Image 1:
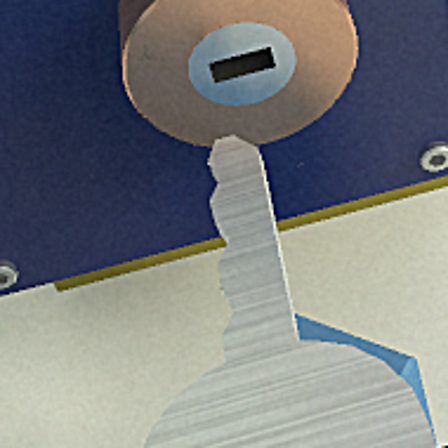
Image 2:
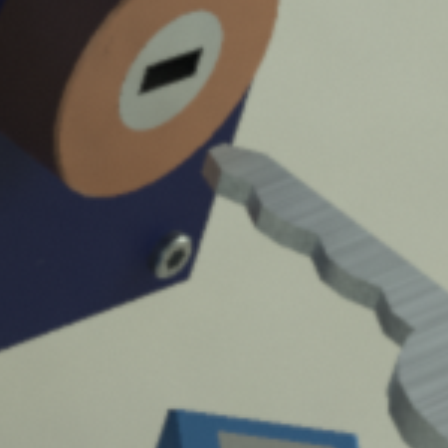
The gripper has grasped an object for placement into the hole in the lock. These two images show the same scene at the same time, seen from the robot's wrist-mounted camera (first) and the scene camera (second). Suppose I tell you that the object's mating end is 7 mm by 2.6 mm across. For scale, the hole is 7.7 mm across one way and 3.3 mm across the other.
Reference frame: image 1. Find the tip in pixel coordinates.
(227, 145)
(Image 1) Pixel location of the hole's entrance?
(242, 64)
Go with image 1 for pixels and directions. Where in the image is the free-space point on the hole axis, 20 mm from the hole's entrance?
(266, 186)
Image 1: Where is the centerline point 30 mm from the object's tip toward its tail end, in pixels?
(266, 371)
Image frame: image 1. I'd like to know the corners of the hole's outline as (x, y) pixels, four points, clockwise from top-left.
(207, 63), (270, 46), (276, 66), (214, 83)
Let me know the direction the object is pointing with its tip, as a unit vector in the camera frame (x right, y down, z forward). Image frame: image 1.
[-0.18, -0.61, 0.77]
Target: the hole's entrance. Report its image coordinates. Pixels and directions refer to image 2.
(170, 70)
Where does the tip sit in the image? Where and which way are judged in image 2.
(212, 158)
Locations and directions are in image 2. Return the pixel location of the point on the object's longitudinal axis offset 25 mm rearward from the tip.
(407, 306)
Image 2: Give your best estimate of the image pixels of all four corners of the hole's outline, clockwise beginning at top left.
(146, 66), (203, 46), (194, 75), (137, 95)
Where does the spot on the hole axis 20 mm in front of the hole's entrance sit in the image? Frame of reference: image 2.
(320, 184)
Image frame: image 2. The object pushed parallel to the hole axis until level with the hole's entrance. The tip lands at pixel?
(137, 99)
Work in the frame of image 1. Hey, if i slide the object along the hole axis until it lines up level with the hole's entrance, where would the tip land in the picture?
(217, 86)
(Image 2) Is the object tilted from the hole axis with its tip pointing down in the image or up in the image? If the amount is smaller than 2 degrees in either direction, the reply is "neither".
neither
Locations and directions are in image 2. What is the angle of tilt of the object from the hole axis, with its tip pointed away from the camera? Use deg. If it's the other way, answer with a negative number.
0
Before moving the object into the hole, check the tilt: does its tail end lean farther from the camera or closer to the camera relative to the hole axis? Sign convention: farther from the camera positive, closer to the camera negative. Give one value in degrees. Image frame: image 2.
0
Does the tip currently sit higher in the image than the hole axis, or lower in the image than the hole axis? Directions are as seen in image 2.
Lower
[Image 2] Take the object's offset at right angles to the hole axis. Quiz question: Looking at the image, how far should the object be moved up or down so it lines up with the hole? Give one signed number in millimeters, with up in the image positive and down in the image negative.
+4.0 mm
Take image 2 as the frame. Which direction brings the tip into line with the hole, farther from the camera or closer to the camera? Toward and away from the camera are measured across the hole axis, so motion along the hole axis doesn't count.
Farther
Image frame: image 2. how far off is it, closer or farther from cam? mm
closer, 1.5 mm
